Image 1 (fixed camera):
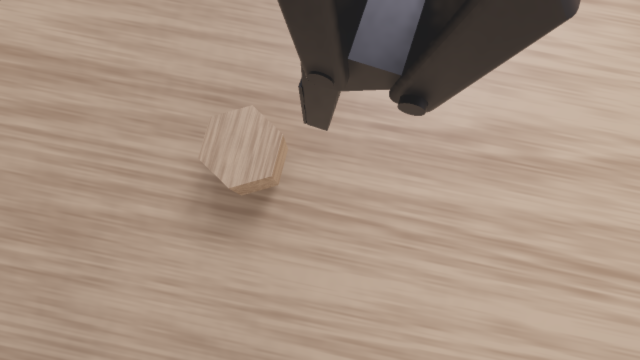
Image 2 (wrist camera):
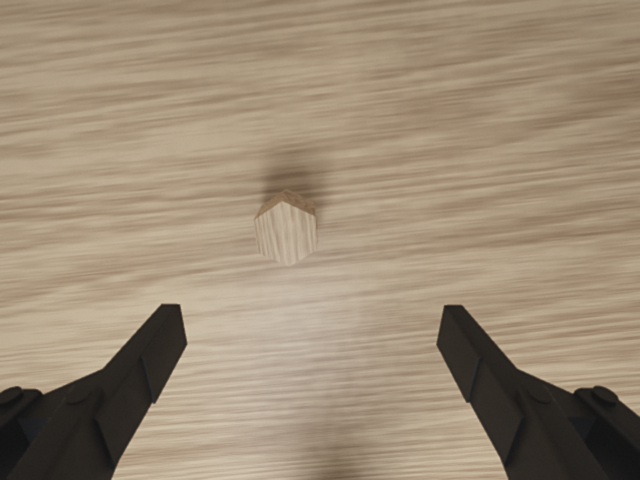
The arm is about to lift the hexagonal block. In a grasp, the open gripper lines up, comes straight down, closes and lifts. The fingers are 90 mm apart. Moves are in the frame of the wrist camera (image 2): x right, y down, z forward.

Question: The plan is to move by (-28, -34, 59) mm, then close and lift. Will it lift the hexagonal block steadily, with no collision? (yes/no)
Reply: yes

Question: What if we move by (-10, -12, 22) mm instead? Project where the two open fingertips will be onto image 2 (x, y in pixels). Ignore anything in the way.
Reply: (182, 282) and (395, 283)

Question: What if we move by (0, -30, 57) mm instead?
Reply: (230, 239) and (399, 241)

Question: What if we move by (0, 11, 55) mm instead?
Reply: (229, 316) and (399, 316)
